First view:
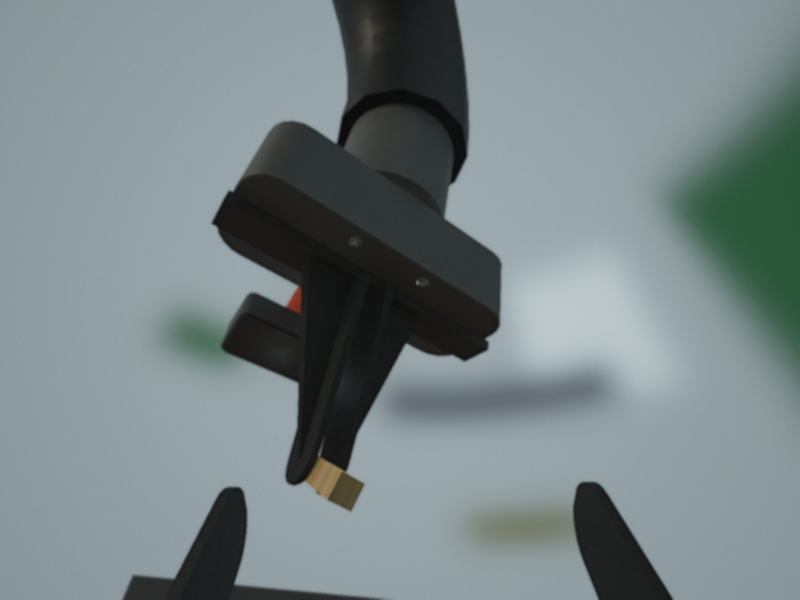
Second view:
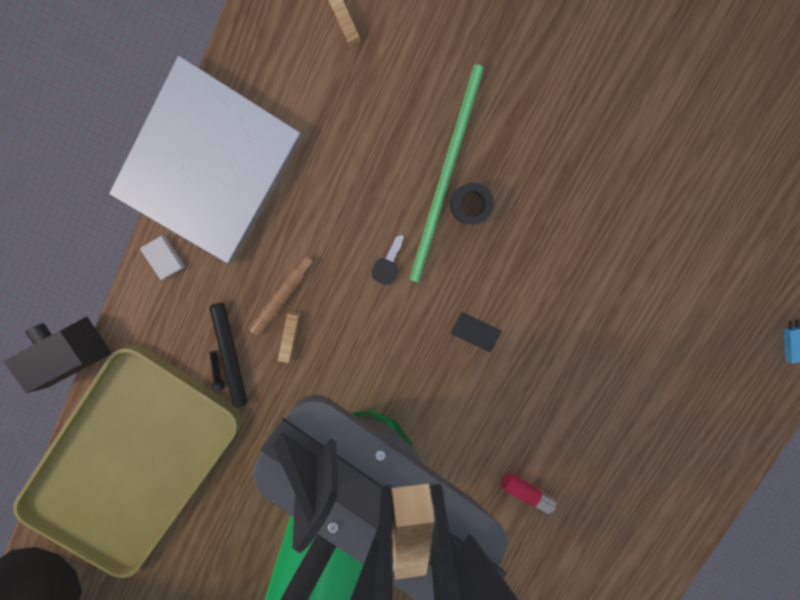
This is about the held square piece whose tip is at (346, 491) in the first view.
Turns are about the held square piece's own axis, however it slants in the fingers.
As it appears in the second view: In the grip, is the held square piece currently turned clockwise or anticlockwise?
Anticlockwise

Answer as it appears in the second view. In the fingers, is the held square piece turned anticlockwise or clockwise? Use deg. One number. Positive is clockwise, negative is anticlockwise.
-7
